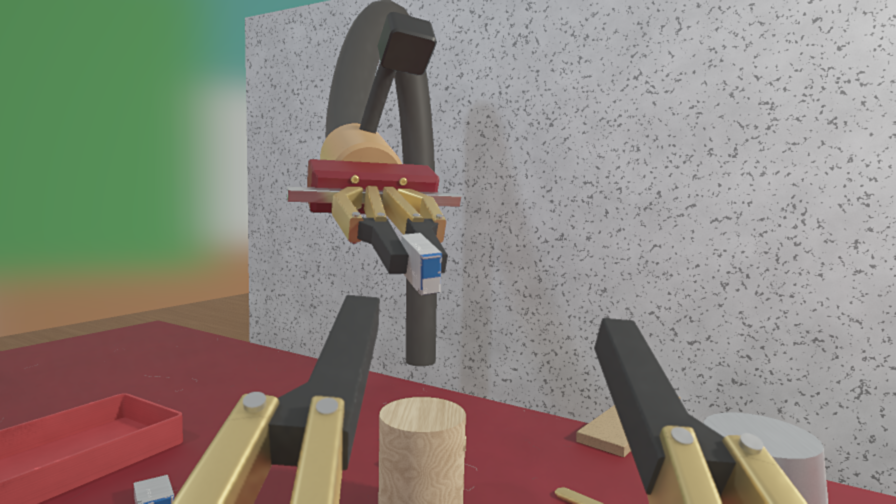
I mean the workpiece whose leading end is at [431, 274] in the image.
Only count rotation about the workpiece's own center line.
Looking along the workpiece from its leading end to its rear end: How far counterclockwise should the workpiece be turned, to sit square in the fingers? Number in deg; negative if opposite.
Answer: -6
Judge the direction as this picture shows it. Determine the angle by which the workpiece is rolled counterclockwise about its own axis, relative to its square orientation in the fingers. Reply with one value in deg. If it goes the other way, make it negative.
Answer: +6
